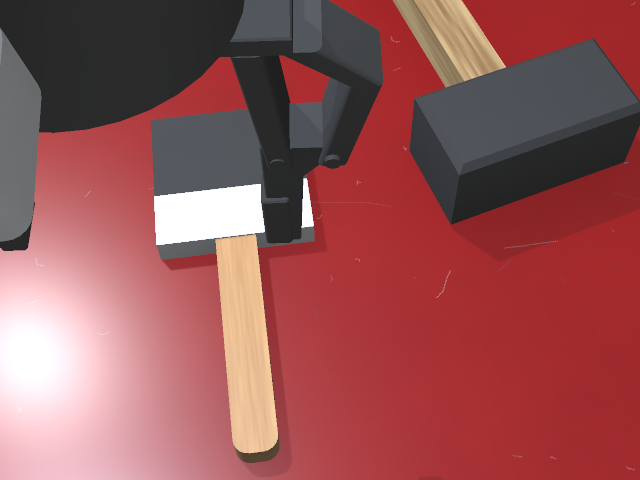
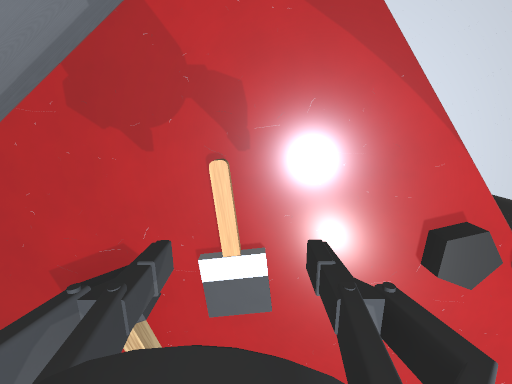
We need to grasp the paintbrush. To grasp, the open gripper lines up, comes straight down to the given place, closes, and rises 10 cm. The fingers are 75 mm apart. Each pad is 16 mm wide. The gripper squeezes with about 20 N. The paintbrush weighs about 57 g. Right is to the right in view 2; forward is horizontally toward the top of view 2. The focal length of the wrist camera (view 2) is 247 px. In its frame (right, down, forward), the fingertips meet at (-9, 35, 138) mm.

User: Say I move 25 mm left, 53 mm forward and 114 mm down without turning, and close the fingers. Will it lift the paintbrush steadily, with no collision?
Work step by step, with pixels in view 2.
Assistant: Open fingertips: (181, 146) and (259, 146)
Their height above the table: 2 mm
Way in: clear.
Between the pads: nothing. They close 4 mm to the side of it.
Answer: No

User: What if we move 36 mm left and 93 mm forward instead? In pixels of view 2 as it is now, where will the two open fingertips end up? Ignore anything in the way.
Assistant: (79, 75) and (238, 74)

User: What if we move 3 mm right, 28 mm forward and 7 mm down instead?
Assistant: (179, 203) and (312, 203)

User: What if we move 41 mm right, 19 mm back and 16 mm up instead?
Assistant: (245, 302) and (390, 301)

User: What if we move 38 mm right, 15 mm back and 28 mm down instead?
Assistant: (243, 255) and (352, 254)
